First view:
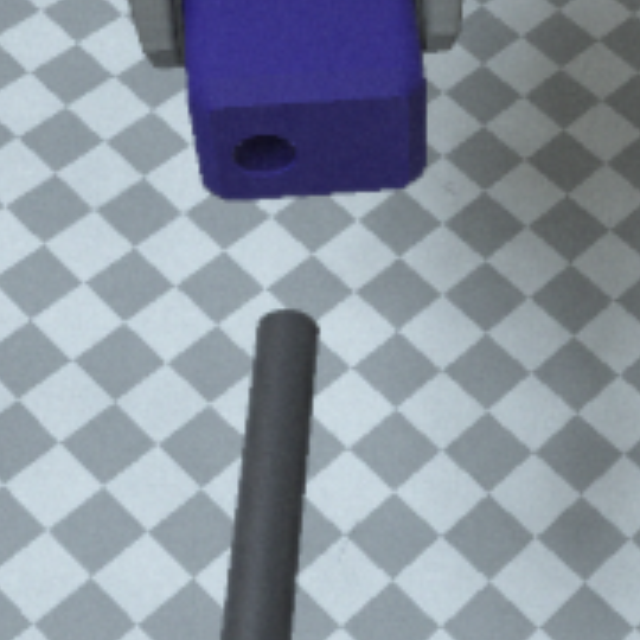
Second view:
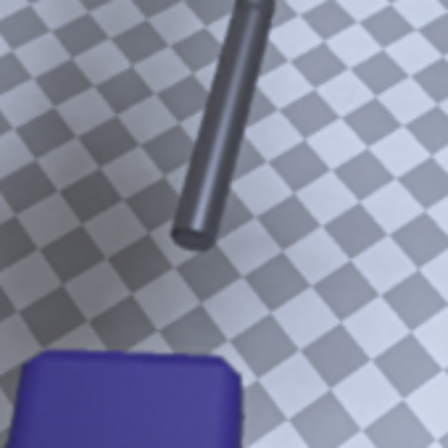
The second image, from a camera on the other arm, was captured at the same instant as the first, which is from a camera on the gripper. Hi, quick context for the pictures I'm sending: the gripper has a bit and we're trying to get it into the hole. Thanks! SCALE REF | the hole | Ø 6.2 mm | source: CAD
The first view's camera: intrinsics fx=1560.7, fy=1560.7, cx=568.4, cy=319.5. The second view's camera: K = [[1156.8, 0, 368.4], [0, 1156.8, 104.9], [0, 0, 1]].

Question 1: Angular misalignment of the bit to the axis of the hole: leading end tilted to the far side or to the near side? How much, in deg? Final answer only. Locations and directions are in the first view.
Far side, 1.4 deg
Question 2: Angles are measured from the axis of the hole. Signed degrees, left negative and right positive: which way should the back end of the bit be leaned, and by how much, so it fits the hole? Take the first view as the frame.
+8.3°
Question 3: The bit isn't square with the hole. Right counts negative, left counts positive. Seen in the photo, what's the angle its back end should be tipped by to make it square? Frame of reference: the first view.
-8.3°
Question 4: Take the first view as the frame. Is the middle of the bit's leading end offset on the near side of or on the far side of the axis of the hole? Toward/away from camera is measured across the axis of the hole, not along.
Far side
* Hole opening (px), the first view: x=264, y=156
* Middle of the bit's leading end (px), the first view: x=289, y=322
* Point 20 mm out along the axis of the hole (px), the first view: x=276, y=320
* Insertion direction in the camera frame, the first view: [-0.16, -0.83, 0.53]
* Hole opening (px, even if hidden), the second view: x=184, y=379
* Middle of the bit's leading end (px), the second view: x=191, y=243
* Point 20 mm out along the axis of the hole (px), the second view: x=200, y=223
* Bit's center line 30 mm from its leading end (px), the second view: x=243, y=49
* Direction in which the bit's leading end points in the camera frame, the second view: [-0.16, 0.83, -0.54]
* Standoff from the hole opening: 18.6 mm
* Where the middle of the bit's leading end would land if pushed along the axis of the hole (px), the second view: x=175, y=388
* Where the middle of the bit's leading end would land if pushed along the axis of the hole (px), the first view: x=277, y=172
